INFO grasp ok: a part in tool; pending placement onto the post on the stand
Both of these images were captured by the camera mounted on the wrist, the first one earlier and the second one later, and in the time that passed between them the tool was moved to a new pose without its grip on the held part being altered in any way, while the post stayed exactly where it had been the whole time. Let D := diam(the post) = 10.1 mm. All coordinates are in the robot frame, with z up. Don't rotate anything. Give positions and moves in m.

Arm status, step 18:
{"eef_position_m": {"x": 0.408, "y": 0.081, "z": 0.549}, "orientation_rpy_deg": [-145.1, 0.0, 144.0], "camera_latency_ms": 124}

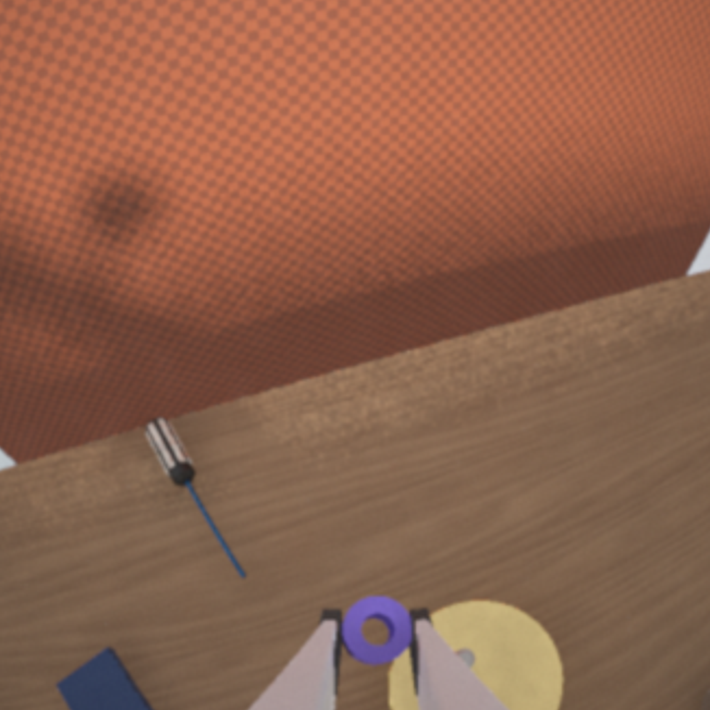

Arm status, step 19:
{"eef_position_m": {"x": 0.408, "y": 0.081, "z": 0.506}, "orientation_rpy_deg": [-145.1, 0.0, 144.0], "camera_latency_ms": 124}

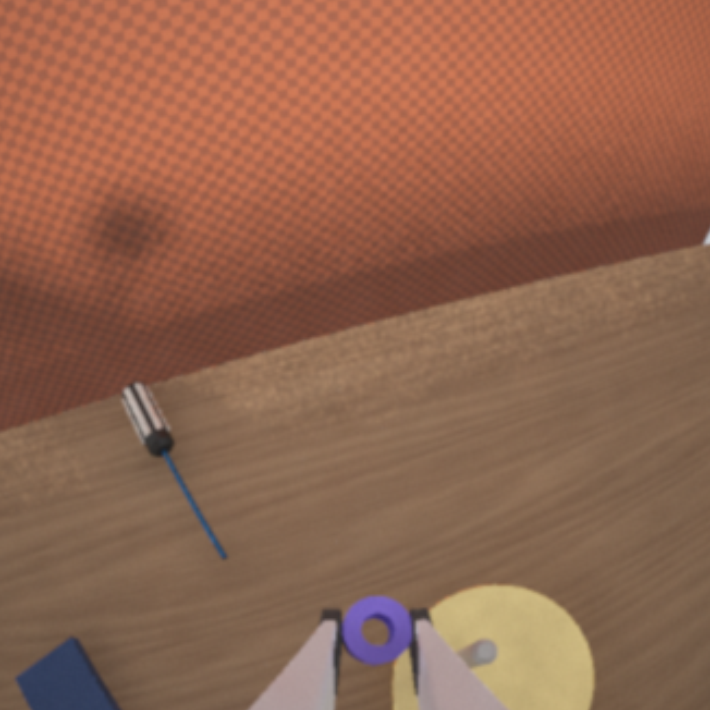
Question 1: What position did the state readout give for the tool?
{"x": 0.408, "y": 0.081, "z": 0.506}

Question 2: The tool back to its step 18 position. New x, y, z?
{"x": 0.408, "y": 0.081, "z": 0.549}
